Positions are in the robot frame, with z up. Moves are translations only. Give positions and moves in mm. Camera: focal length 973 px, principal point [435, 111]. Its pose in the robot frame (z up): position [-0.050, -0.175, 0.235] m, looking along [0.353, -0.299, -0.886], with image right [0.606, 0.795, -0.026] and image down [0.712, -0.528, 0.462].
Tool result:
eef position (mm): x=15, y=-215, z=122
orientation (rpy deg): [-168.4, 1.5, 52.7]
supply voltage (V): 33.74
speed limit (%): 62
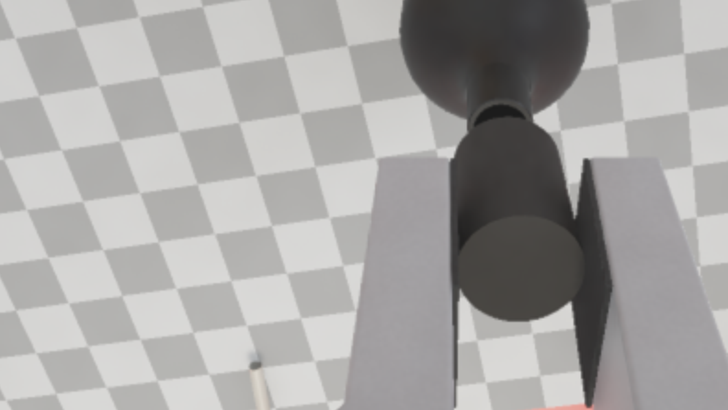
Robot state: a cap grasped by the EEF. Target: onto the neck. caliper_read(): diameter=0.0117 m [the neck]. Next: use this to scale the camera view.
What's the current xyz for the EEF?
x=15, y=-215, z=122

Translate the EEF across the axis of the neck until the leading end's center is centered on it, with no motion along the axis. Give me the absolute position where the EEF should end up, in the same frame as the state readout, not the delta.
x=17, y=-217, z=122

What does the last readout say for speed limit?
62%
